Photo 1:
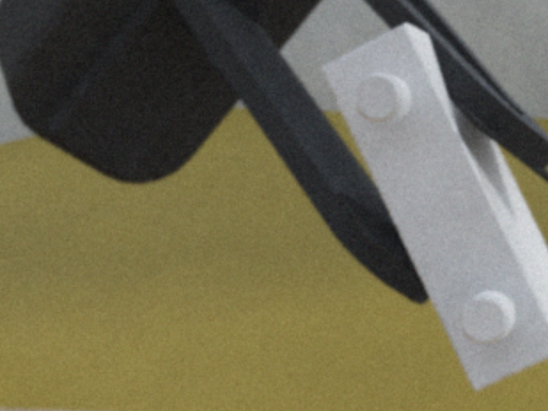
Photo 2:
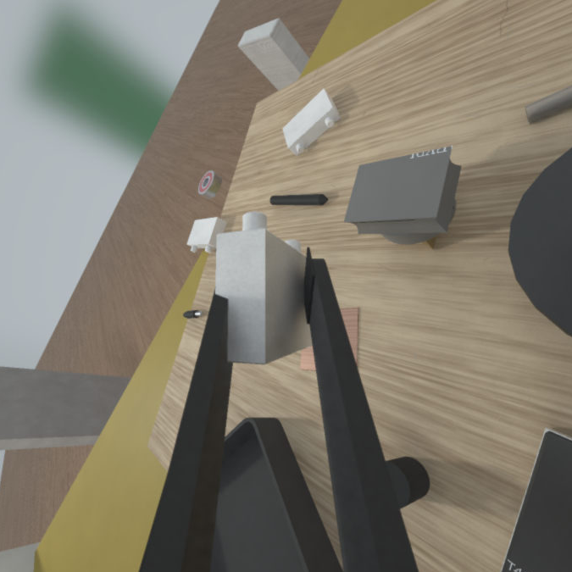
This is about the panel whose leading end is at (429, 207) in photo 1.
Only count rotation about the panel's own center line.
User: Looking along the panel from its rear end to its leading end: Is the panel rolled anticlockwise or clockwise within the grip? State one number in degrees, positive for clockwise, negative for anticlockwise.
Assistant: -22
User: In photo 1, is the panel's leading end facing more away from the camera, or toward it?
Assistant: toward
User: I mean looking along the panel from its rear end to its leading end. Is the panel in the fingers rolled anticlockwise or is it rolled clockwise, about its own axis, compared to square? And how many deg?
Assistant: anticlockwise, 22 degrees
